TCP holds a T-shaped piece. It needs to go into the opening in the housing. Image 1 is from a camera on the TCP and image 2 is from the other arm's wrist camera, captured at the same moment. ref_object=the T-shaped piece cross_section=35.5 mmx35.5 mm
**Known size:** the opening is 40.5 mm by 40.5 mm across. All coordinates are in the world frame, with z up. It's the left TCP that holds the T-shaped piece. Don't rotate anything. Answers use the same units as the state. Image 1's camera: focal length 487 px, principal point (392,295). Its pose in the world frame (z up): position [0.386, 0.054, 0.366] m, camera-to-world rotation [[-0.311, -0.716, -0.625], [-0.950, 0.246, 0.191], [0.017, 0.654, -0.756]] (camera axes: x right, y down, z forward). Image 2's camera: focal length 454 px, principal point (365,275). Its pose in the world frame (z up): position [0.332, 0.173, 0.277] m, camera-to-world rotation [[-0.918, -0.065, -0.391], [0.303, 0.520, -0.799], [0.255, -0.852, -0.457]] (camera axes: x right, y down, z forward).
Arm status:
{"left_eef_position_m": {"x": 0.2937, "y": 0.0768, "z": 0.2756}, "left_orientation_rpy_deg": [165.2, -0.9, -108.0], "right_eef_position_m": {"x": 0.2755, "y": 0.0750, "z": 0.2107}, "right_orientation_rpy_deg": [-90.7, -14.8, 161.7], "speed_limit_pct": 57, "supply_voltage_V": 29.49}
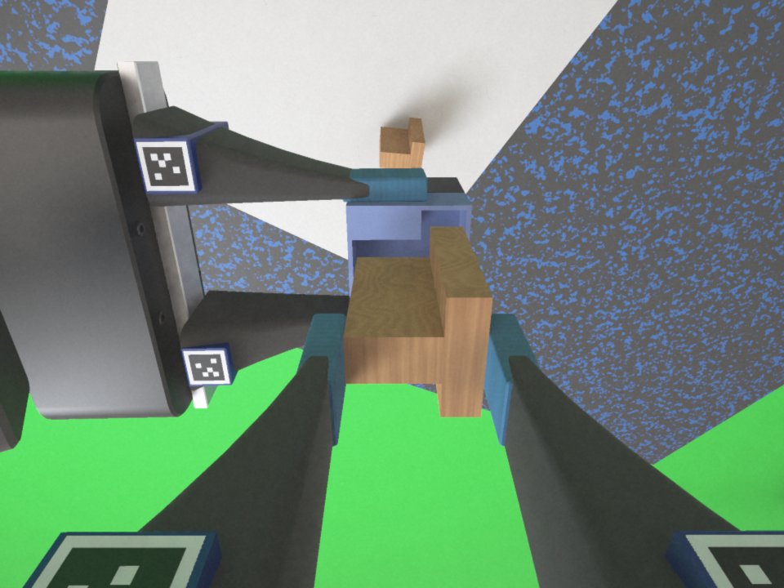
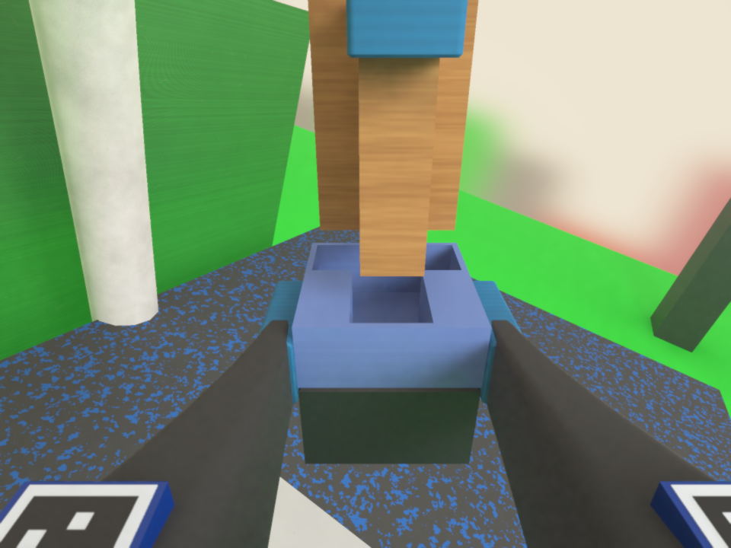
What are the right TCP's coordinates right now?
{"x": 0.2755, "y": 0.0750, "z": 0.2107}
